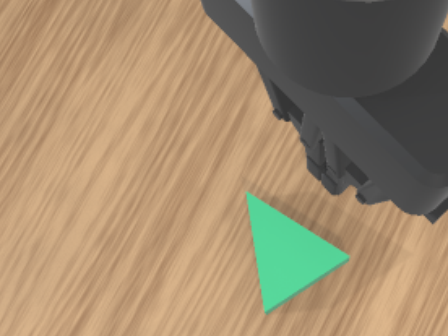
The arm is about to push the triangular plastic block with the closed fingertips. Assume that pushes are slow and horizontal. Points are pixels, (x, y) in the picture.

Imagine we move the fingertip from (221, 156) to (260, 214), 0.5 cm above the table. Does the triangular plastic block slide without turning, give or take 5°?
Yes
